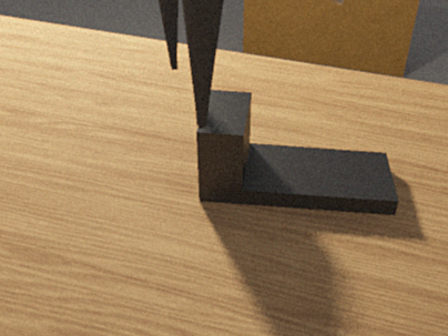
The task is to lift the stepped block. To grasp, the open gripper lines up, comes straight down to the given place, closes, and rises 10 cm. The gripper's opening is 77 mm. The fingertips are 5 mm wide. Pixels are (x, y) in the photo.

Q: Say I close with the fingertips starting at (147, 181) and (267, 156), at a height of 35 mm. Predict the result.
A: A finger catches its edge, and pushes it aside.
